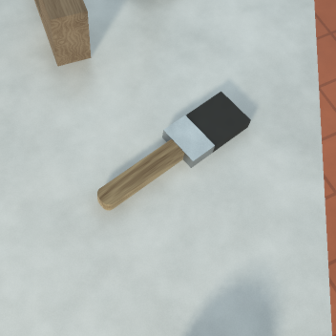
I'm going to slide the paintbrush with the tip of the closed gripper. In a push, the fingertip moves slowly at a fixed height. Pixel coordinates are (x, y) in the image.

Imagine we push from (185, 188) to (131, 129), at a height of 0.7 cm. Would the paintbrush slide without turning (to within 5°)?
No.
